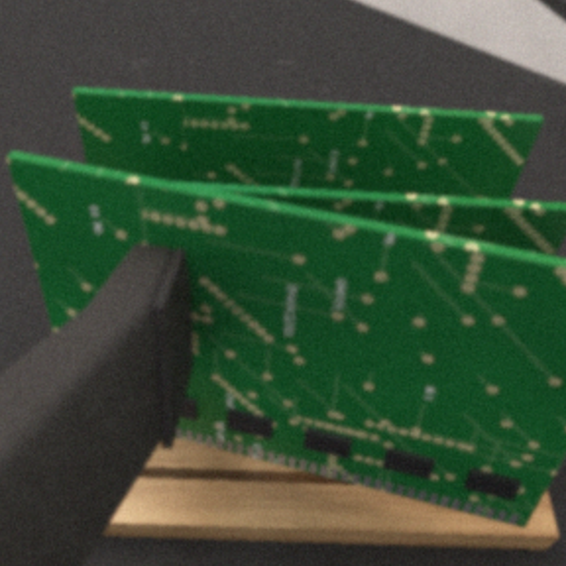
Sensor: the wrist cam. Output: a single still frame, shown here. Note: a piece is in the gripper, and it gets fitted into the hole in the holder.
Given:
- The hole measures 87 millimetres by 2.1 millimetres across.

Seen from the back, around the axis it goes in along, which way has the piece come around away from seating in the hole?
Clockwise
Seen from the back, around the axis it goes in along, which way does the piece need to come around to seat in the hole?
Counterclockwise
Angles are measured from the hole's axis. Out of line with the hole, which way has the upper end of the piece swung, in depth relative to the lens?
Away from the lens
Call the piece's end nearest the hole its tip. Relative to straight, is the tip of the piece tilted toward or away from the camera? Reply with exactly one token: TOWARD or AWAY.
TOWARD
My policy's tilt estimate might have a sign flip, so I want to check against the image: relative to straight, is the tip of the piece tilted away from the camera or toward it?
The tip is tilted toward the camera.
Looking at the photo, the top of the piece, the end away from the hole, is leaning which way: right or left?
left
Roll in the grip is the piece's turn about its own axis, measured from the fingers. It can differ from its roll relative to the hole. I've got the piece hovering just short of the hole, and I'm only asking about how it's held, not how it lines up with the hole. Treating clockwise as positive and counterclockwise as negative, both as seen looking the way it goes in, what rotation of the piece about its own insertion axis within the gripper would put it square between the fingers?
-12.8°
